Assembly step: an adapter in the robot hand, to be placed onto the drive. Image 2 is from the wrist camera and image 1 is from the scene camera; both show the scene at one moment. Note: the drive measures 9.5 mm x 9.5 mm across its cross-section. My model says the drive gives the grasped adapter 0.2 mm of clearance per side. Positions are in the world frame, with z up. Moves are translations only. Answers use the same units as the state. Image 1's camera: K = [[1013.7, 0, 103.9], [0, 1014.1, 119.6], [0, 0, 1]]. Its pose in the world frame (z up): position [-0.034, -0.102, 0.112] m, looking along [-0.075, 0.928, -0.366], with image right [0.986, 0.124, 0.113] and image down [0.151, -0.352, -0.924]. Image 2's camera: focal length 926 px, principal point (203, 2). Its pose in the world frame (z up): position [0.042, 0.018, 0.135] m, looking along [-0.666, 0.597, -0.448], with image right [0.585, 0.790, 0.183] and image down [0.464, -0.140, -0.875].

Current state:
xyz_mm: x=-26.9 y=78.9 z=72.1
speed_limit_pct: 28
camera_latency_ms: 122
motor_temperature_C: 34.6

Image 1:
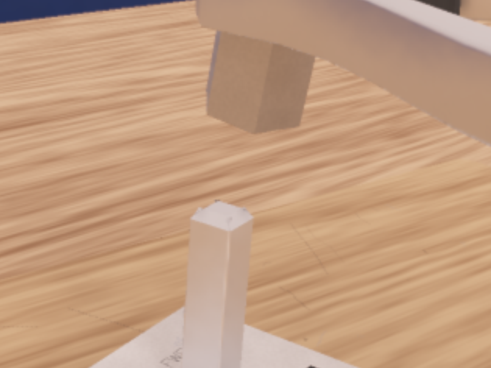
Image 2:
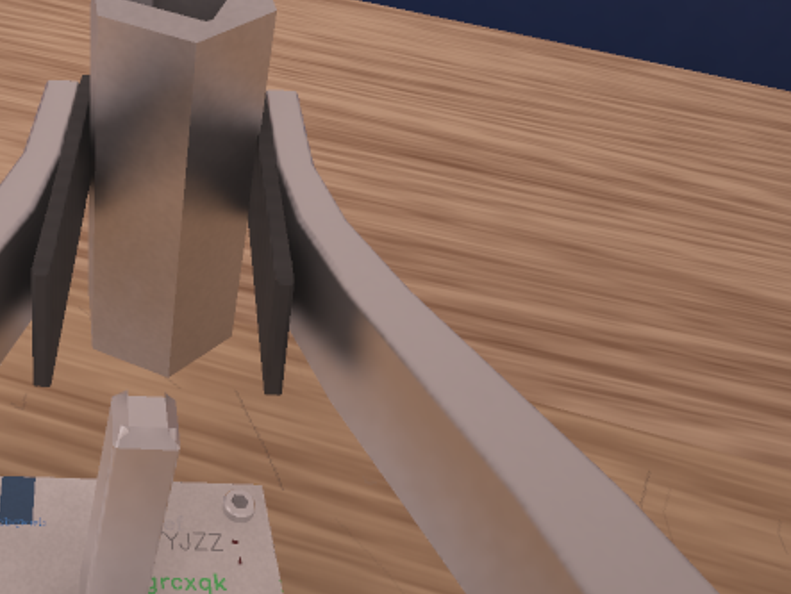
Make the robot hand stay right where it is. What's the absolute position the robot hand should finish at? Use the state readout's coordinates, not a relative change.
x=-26.9 y=78.9 z=72.1
